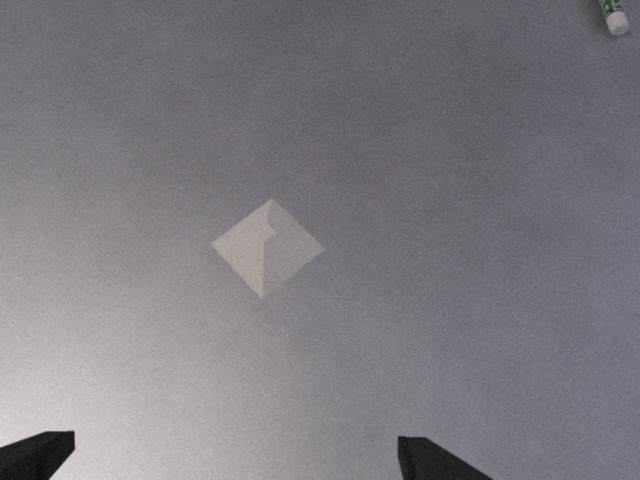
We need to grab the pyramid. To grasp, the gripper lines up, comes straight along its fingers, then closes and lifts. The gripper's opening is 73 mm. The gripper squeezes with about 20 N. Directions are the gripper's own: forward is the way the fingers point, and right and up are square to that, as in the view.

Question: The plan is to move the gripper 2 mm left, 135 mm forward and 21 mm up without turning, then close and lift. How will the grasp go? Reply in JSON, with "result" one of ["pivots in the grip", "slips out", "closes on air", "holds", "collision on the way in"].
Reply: {"result": "slips out"}
